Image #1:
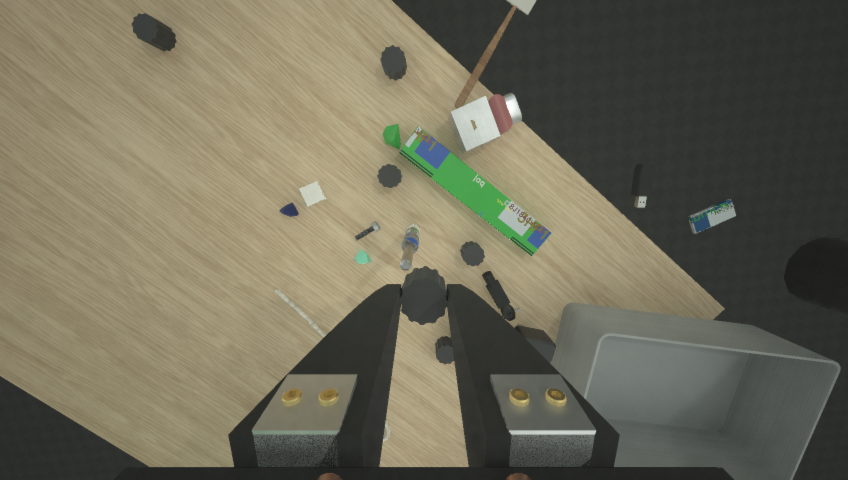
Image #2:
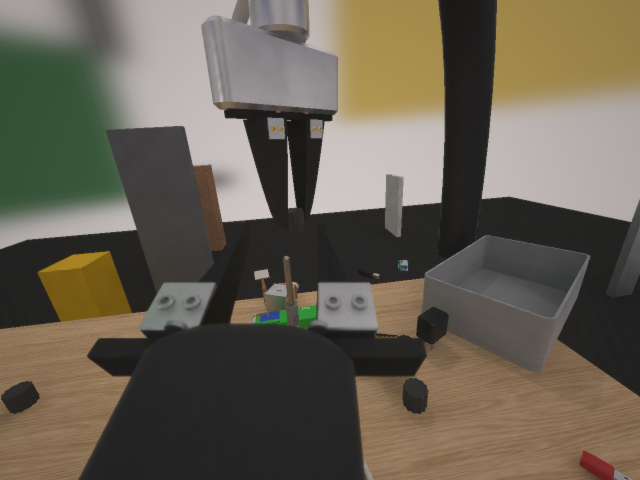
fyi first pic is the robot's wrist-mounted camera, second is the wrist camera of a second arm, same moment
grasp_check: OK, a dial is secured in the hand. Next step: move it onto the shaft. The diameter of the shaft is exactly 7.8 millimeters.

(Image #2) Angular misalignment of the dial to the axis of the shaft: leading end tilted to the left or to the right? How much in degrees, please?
1° right
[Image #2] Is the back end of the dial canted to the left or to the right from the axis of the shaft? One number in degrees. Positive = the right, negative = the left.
-1
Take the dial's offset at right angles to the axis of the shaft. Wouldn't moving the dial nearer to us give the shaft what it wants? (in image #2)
Yes
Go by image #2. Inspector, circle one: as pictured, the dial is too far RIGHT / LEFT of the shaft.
Right
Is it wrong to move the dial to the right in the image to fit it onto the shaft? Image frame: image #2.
Yes
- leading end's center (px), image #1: (424, 287)
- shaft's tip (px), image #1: (405, 265)
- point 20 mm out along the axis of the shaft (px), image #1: (403, 275)
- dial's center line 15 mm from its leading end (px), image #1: (423, 296)
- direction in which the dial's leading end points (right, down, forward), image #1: [0.01, -0.18, 0.98]
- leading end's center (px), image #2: (293, 229)
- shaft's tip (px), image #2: (286, 256)
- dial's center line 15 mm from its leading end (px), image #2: (292, 216)
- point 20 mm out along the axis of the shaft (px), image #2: (284, 239)
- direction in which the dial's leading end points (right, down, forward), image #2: [0.07, 0.94, 0.34]
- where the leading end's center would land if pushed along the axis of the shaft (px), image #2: (296, 254)
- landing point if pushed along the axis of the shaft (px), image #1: (424, 271)
